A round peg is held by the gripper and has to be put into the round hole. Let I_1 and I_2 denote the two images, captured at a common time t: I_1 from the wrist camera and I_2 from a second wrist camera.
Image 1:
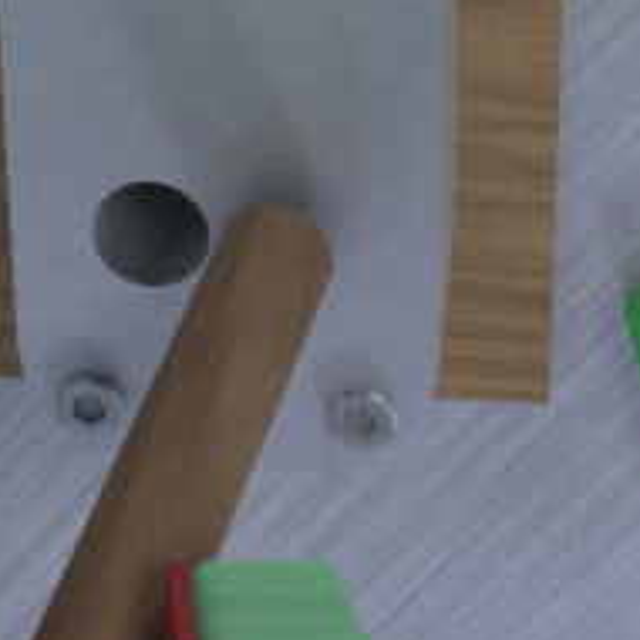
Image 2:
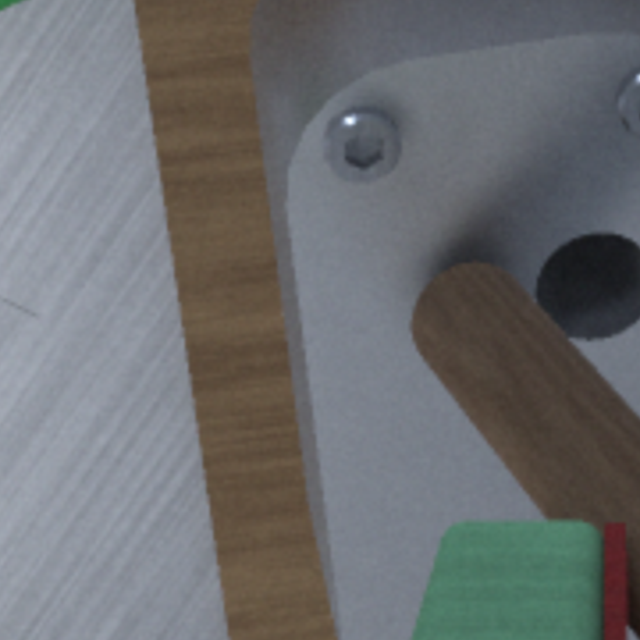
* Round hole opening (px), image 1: (150, 234)
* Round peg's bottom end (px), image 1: (276, 254)
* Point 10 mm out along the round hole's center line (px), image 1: (130, 300)
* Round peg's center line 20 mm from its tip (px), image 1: (202, 423)
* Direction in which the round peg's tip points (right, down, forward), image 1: [0.33, -0.55, 0.76]
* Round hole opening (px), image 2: (596, 286)
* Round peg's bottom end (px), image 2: (470, 319)
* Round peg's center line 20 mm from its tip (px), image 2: (561, 429)
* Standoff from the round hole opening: 2.1 mm
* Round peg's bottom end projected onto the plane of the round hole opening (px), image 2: (465, 305)
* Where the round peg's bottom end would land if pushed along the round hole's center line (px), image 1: (278, 241)

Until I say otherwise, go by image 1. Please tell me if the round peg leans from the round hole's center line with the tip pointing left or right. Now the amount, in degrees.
6° right

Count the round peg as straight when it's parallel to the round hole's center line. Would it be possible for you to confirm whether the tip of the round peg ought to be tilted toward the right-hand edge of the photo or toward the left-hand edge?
It ought to be tilted toward the left-hand edge.

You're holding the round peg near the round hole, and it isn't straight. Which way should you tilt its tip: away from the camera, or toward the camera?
away

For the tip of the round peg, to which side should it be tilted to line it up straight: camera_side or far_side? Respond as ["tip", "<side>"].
["tip", "far_side"]

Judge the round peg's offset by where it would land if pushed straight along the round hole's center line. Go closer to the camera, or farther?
Farther.

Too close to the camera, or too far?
Too close.
